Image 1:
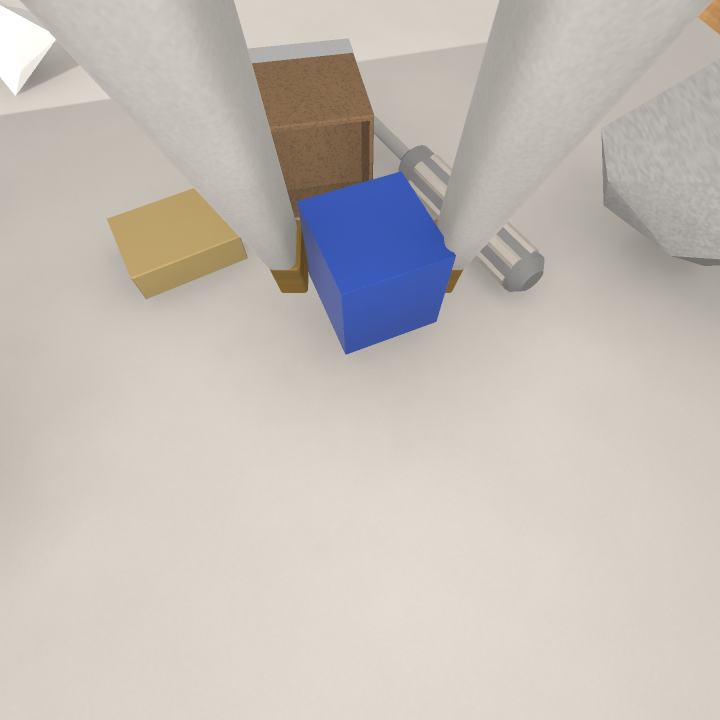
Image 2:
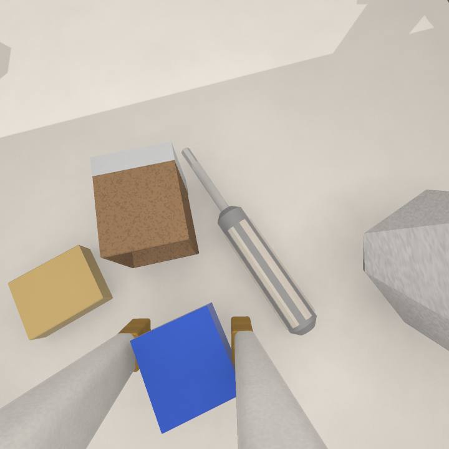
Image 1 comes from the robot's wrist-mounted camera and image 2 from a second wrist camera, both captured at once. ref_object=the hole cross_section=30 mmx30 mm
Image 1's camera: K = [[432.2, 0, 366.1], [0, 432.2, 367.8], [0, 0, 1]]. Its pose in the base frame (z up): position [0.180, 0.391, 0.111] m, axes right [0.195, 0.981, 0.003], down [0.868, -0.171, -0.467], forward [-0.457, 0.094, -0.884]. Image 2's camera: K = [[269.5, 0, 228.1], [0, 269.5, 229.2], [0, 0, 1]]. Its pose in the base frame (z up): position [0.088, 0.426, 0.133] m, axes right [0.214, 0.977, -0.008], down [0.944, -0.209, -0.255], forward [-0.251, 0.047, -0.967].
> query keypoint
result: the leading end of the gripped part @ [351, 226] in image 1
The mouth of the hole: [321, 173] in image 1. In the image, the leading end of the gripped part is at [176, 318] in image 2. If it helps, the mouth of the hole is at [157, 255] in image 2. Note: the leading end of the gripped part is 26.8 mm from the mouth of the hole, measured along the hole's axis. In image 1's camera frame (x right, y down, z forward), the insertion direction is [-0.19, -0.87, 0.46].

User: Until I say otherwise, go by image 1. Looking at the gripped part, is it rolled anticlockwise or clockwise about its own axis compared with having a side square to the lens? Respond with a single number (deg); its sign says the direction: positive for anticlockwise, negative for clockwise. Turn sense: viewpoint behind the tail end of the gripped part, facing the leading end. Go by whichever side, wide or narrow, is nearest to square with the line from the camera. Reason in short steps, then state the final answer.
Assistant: Across its leading end, its midline runs from [303, 241] to [396, 212]
Square to the camera, that would run from [307, 251] to [395, 200]
So it's rolled about 19° clockwise
=> -19
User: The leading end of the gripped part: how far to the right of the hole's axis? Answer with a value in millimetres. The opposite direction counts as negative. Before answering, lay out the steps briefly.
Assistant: Leading end at [351, 226], hole at [321, 173]
Gap along the axis ≈ 26.8 mm
Pushed straight in, it lands at [335, 163]
Its miss has a component of 15.4 px to the right
Scale that way ≈ 3.24 px/mm
Offset = 15.4 / 3.24 = 4.8 mm
=> +4.8
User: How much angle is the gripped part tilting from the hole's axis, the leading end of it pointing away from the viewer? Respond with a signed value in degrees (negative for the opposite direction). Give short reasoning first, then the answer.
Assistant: If it were straight, the gripped part would be seen about 45° from end-on
It's seen about 49° from end-on
Its tail end leans 49 - 45 = 4° away from the viewer, so its leading end points toward the viewer
=> -4
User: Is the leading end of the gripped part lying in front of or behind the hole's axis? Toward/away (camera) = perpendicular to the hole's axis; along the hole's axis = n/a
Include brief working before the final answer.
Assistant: Image 1: leading end at [351, 226], hole at [321, 173]
Image 2: leading end at [176, 318], hole at [157, 255]
Let g be the gap along the axis, d the offset away from image 1's camera, and s the offset to the right in image 1
s ≈ 4.8 mm
In image 1 it looks 14.7 mm out along the axis: 0.62 g + 0.79 d - 0.02 s = 14.7
In image 2 it looks 25.4 mm out along the axis: 0.98 g + 0.19 d - 0.07 s = 25.4
Solving: g = 26.7 mm, d = -2.2 mm
=> in front
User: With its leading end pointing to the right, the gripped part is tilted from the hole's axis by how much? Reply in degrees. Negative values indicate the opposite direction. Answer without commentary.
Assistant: -11
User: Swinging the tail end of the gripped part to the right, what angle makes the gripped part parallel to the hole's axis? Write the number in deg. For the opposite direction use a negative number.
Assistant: -11
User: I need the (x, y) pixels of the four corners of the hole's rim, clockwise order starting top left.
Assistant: [263, 133], [369, 120], [368, 205], [281, 217]
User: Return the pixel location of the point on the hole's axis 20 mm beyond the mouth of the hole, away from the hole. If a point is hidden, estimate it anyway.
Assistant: [332, 219]
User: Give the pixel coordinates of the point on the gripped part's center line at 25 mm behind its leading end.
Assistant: [387, 295]
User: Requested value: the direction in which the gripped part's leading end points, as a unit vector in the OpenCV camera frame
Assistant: [-0.39, -0.83, 0.40]
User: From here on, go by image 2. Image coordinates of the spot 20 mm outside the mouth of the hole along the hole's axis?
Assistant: [164, 303]
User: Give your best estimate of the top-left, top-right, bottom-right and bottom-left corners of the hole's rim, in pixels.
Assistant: [105, 257], [186, 240], [196, 254], [134, 267]
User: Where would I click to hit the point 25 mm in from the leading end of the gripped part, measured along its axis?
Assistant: [201, 383]
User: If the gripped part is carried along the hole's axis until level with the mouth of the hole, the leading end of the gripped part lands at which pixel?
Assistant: [165, 252]
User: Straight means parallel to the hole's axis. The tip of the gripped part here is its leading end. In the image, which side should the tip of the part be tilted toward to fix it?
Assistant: Right
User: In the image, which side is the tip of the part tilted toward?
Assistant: Left
